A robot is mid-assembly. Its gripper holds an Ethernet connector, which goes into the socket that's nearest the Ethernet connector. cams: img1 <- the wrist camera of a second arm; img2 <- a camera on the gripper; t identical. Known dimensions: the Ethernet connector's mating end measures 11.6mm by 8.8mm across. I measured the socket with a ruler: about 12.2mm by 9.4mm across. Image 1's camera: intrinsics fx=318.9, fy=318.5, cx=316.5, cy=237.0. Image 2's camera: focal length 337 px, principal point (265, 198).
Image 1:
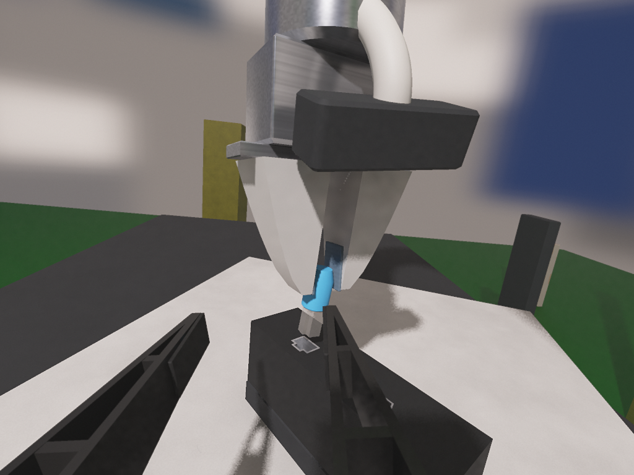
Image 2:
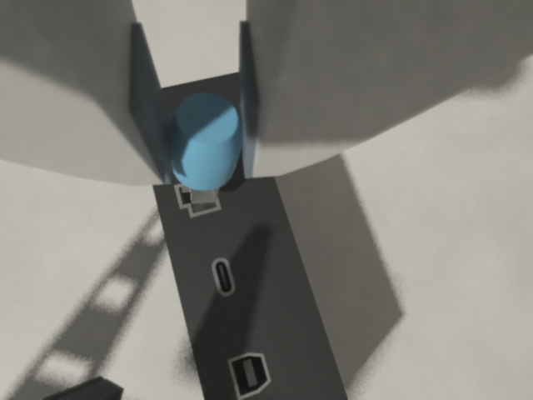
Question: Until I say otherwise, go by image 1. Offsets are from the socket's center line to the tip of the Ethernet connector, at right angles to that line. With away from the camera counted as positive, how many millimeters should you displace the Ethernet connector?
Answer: -0.7 mm
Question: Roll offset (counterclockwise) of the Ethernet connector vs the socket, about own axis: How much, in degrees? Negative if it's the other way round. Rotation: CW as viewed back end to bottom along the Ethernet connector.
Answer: -11.2
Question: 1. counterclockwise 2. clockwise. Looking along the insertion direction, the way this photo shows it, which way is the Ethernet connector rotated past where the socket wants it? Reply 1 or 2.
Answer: 2
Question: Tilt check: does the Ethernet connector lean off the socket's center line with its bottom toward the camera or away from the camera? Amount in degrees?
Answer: Toward, 3.0°
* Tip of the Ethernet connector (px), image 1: (308, 331)
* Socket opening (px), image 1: (305, 344)
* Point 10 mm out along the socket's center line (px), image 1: (307, 327)
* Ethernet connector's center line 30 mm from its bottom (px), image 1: (320, 280)
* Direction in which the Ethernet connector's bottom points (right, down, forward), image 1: [-0.20, 0.96, 0.19]
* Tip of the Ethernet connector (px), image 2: (202, 183)
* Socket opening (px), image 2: (199, 191)
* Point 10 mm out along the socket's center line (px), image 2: (196, 180)
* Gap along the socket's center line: 7.5 mm
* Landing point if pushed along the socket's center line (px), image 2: (204, 190)
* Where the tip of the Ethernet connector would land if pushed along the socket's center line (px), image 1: (307, 343)
